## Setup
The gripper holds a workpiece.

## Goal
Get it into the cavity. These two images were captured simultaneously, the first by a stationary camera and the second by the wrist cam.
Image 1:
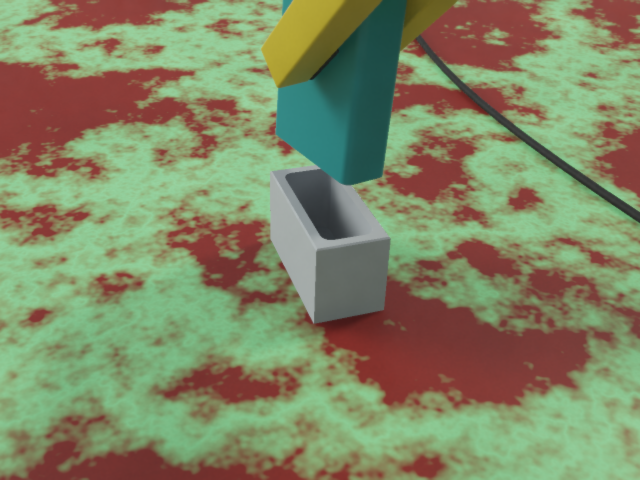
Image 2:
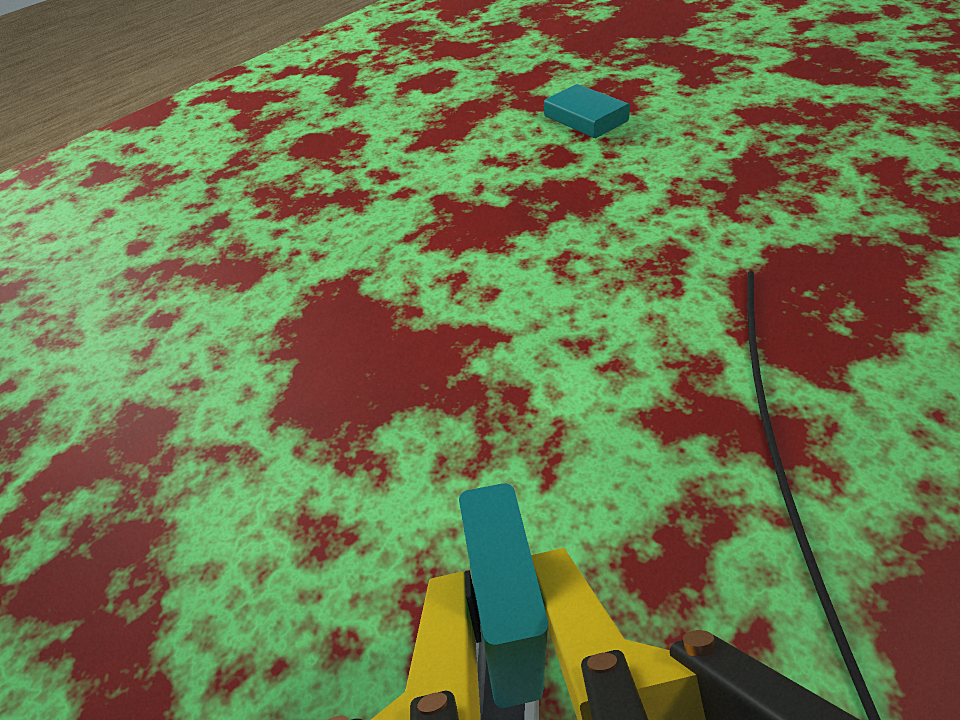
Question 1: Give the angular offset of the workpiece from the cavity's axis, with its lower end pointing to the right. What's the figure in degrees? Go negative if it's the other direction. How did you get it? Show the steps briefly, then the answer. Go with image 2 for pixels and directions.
Lower end at (506, 635)
30 mm back along its center line: (502, 592)
If it were straight, that would be at (496, 592)
The difference has a component of 6.7 px to the right
At about 4.26 px/mm, that's 6.7 / 4.26 = 1.6 mm
Its back end leans asin(1.6 / 30) = 3° that way, so its lower end points to the left
Final answer: -3

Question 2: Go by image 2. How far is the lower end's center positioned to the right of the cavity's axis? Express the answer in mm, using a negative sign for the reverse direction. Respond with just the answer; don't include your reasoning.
3.9

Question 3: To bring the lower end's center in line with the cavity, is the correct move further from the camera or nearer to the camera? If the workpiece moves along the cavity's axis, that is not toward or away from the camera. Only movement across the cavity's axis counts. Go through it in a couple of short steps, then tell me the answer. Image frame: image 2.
Image 2: lower end at (506, 635), cavity at (501, 671)
Image 1: lower end at (327, 153), cavity at (326, 201)
Let g be the gap along the axis, d the offset away from image 2's camera, and s the offset to the right in image 2
s ≈ 3.9 mm
In image 2 it looks 7.9 mm out along the axis: 0.27 g + 0.96 d - 0.04 s = 7.9
In image 1 it looks 12.7 mm out along the axis: 0.86 g + 0.4 d + 0.33 s = 12.7
Solving: g = 10.8 mm, d = 5.4 mm
Final answer: Nearer

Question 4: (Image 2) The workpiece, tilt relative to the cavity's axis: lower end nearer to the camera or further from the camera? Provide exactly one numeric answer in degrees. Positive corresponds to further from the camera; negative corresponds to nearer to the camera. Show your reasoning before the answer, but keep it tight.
If it were straight, the workpiece would be seen about 18° from end-on
It's seen about 18° from end-on
Its back end leans 18 - 18 = 0°
Final answer: 0

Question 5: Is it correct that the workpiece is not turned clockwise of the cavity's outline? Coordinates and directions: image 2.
Yes

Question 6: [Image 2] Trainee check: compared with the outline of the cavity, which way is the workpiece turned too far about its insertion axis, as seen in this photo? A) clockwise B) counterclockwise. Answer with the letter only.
B
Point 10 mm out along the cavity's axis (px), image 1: (327, 168)
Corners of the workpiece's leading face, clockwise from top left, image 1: (272, 131), (311, 123), (386, 176), (344, 187)
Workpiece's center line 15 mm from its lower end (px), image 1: (332, 99)
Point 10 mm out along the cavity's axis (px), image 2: (498, 660)
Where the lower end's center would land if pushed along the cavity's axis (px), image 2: (509, 647)
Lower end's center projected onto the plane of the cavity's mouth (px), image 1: (325, 189)

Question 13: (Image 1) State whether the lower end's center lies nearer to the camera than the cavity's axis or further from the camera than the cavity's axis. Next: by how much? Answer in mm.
6.5 mm further

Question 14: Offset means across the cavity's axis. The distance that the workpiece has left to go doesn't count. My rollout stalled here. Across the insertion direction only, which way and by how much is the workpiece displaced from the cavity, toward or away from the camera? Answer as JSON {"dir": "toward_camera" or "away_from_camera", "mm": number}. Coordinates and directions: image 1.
{"dir": "away_from_camera", "mm": 6.5}
